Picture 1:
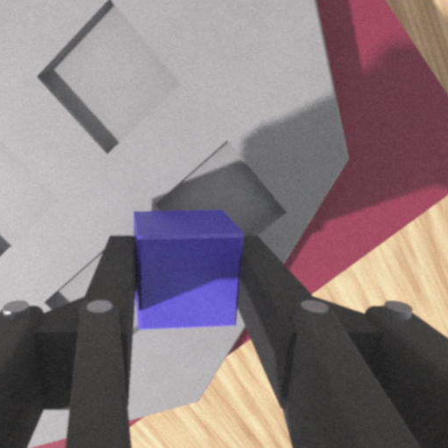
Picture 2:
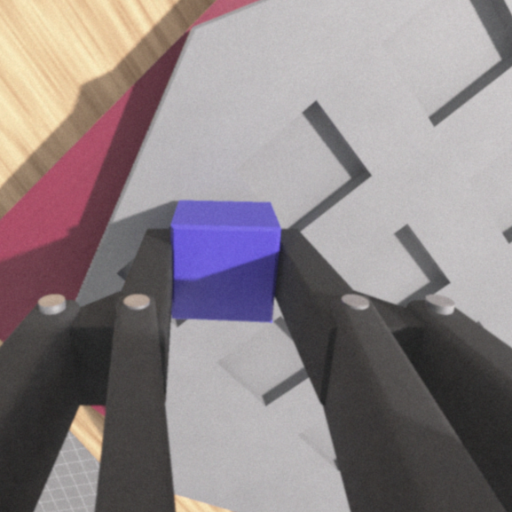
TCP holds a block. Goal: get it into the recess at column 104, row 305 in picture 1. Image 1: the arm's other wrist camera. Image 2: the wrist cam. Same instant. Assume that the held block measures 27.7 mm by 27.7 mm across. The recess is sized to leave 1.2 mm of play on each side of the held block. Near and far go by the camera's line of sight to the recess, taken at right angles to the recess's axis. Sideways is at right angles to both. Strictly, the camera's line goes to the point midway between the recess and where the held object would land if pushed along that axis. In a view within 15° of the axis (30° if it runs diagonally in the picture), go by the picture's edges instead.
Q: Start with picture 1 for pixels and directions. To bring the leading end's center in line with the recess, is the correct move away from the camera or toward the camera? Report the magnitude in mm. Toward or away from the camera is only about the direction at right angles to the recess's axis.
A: 24 mm away

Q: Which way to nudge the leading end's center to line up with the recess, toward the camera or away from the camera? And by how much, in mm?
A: 24 mm away

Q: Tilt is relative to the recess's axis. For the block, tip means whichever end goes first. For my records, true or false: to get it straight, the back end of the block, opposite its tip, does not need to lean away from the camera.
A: True

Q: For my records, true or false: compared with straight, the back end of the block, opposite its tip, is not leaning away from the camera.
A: False

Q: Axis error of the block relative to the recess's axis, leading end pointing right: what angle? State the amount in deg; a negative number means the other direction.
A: -6

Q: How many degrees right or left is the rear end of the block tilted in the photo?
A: 6° right.

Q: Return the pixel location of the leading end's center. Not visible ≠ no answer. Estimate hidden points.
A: (176,251)

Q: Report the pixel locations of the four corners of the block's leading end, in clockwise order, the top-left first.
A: (136,213), (218,211), (213,286), (136,288)

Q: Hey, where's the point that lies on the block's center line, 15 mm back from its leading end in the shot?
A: (184,269)

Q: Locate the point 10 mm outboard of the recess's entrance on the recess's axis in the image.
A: (100,319)

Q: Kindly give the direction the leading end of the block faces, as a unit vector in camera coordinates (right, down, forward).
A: [-0.08, -0.35, 0.93]

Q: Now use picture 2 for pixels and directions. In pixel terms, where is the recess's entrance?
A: (304,173)

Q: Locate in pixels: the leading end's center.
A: (222,242)

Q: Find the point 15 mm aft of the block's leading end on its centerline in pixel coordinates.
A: (223,261)

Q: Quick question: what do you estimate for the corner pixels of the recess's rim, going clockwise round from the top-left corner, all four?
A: (235,170), (316,99), (372,175), (293,237)

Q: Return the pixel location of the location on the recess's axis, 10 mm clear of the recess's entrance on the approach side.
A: (314,181)

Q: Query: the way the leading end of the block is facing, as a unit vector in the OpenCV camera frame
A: [0.08, -0.36, 0.93]

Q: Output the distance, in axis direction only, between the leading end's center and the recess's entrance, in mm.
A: 3

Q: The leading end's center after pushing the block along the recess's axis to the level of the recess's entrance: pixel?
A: (221,238)

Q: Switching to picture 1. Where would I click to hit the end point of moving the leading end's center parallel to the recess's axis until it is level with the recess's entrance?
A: (176,248)
